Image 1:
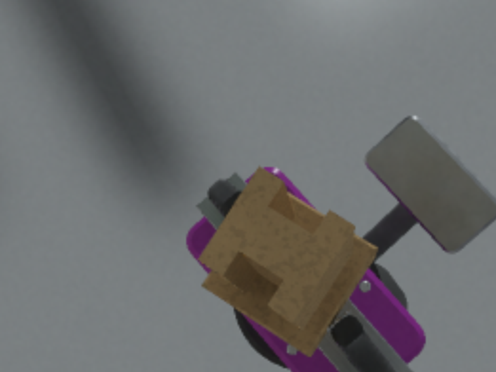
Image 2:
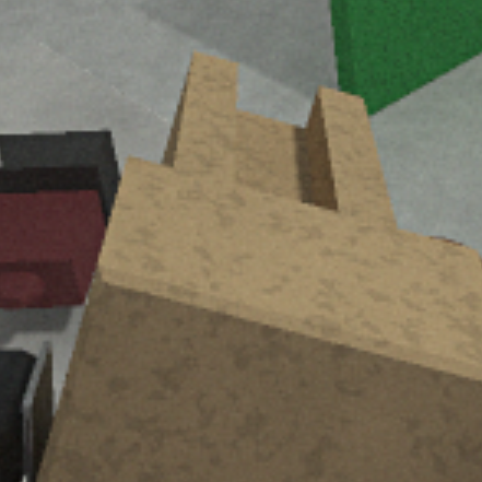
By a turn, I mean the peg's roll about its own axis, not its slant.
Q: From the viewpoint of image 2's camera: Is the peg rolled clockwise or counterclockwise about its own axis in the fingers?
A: Clockwise
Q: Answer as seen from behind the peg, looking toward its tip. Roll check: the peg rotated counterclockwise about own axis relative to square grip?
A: No
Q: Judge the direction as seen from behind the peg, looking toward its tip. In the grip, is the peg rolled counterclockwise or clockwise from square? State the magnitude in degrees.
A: 16.2° clockwise
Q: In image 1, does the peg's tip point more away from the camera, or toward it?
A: Toward
